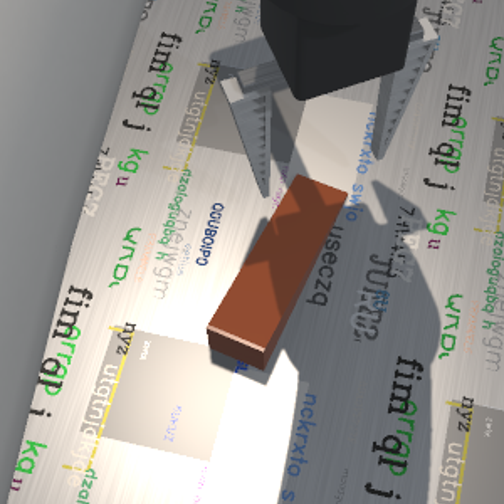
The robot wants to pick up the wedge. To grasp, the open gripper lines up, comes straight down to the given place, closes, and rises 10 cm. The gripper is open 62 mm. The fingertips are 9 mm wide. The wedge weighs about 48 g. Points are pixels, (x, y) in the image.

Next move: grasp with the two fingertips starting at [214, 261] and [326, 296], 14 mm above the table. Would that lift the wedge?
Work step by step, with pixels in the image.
Way in: clear.
The fingers overlap it by 5 mm from their tips.
Width at the pads: 31 mm
Once gripped, the pads press on it about 5° from head-on.
Weight: about 48 g
Center of mass: [269, 284], 1 mm horizontally from the middle of where it's gripped
The pads can hold that.
Answer: Yes.
